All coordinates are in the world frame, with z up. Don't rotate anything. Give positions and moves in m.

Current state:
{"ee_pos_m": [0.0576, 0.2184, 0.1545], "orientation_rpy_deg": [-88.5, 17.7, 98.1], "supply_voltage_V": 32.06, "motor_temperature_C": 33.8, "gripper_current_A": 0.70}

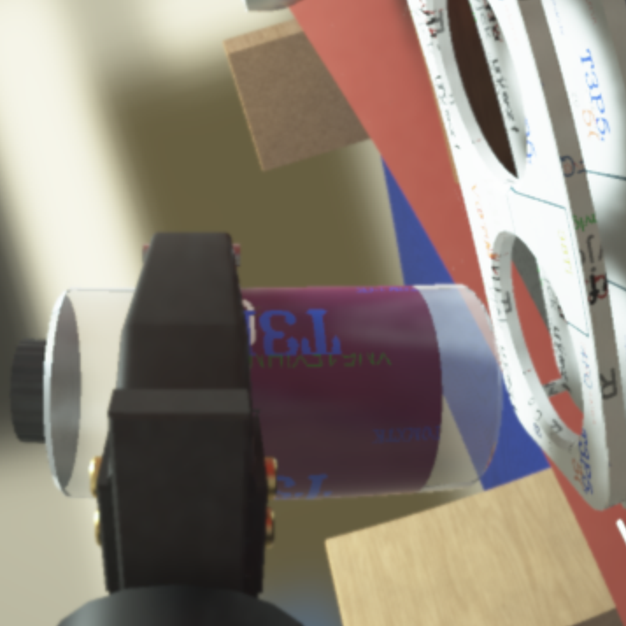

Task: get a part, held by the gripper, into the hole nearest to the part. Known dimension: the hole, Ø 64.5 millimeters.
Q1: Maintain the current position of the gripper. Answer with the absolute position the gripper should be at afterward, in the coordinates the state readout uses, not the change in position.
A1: [0.0576, 0.2184, 0.1545]
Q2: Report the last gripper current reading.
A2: 0.70 A
